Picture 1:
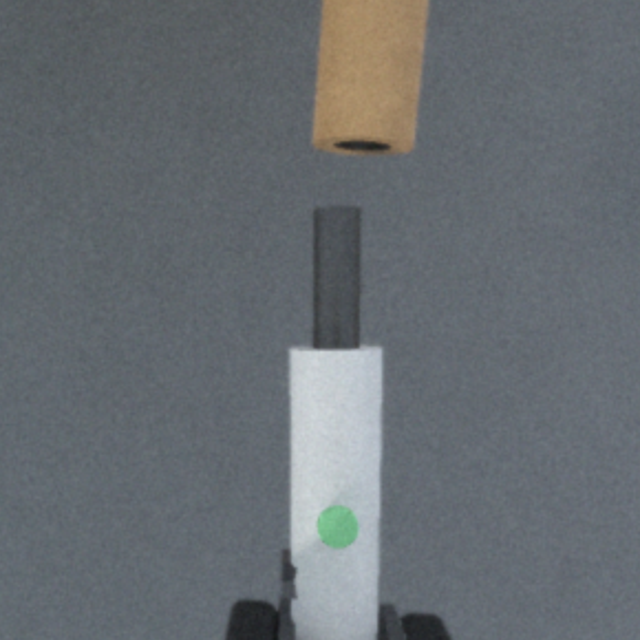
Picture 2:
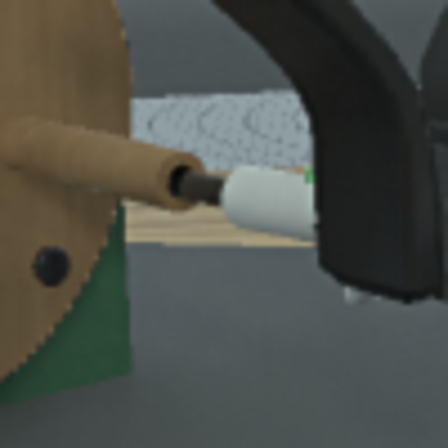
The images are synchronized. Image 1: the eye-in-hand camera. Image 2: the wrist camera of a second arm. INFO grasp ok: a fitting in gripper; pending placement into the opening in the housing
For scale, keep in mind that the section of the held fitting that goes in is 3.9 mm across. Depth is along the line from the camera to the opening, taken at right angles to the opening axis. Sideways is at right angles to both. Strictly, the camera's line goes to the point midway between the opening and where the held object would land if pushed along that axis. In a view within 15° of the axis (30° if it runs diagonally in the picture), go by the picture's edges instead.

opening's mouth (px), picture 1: (362,146)
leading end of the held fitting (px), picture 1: (337,208)
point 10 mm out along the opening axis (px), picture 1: (351,273)
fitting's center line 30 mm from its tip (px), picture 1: (334,558)
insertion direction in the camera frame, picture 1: [0.06, -0.98, -0.21]
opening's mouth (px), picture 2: (181,182)
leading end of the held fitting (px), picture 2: (191,186)
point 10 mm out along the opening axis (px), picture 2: (223,192)
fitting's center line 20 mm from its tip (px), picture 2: (289,205)
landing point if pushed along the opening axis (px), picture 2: (171,181)
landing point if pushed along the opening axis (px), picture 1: (342,144)
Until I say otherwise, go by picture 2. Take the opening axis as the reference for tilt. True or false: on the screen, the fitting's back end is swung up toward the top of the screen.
True
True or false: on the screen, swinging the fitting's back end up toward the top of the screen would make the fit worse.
True
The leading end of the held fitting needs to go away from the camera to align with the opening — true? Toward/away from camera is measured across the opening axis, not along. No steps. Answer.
yes
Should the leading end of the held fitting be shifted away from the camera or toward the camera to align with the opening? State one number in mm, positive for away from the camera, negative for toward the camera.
2
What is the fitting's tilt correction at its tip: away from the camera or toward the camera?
The tip needs 4° away from the camera.
